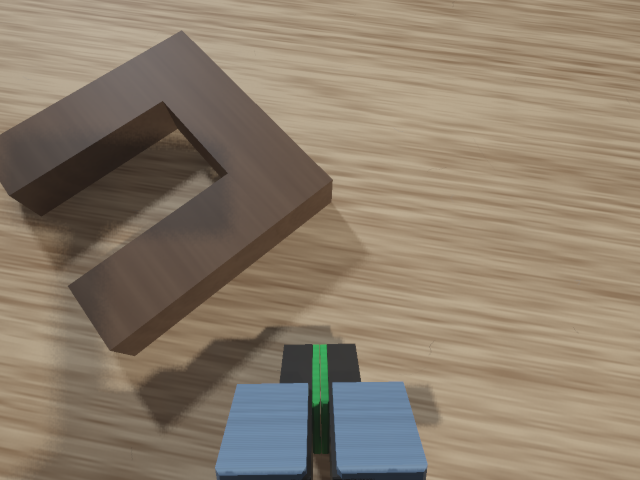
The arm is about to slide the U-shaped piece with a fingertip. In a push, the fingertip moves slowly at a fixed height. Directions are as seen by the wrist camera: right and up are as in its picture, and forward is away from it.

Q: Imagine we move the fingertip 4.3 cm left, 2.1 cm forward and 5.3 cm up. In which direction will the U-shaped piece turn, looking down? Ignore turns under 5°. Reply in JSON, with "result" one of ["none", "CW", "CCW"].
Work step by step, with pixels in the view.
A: The push goes from (320, 367) to (207, 211).
In the view, it goes mostly up.
The center of mass is at (174, 166).
The push's line passes through the center of mass.
Pushing up, through the center of mass, slides it with almost no turn.
Answer: {"result": "none"}

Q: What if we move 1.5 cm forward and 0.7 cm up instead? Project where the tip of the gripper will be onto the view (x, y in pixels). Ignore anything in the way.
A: (320, 334)

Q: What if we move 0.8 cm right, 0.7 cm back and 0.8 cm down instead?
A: (346, 399)
